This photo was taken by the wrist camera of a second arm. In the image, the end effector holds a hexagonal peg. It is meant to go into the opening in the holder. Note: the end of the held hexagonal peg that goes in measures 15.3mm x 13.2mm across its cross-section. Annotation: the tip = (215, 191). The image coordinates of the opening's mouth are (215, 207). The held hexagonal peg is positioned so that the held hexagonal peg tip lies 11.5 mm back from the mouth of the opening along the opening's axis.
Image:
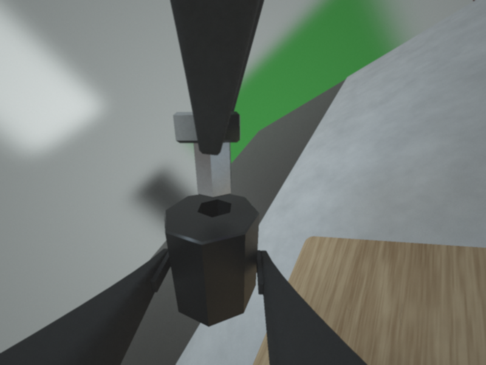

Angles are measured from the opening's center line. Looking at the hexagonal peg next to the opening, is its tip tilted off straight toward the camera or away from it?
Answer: Its tip is tilted off toward the camera.
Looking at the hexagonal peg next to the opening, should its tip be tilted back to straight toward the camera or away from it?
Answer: Its tip should be tilted back away from the camera.
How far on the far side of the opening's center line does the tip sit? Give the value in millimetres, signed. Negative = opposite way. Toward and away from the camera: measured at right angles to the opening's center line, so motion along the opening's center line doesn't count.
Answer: -6.6
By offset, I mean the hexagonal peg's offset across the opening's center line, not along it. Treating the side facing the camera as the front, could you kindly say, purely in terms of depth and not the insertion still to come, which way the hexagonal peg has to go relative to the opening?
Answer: Toward the back
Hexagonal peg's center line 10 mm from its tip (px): (214, 167)
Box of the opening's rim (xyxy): [197, 199, 231, 216]
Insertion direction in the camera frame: [-0.01, 0.92, 0.38]
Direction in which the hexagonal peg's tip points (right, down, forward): [0.01, 0.95, 0.30]
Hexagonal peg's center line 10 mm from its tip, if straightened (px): (214, 168)
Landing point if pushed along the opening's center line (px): (216, 214)
